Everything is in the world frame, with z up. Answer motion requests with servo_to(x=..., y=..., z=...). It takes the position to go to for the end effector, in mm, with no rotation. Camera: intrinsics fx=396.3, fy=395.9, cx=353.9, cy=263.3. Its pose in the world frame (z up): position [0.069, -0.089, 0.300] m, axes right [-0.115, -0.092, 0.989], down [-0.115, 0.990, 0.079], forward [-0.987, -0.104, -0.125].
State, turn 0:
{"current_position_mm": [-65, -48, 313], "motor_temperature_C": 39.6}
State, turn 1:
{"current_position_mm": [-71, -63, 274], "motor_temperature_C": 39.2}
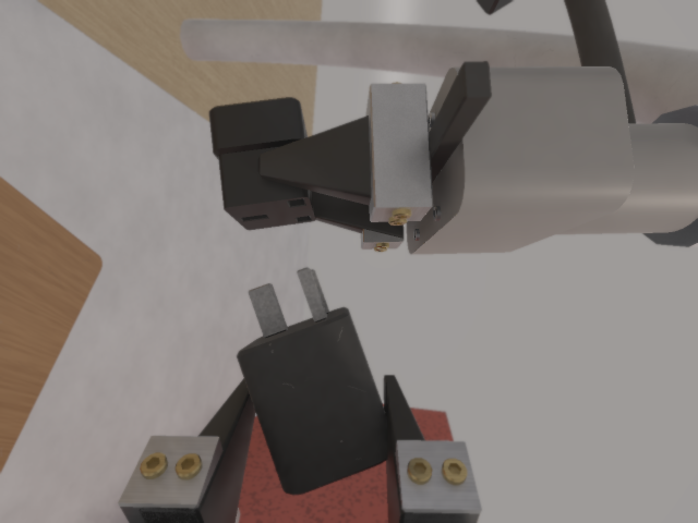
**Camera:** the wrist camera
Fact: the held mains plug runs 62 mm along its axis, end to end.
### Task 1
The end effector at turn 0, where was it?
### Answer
[-65, -48, 313]
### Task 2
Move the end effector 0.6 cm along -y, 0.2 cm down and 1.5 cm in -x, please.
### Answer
servo_to(x=-86, y=-69, z=272)
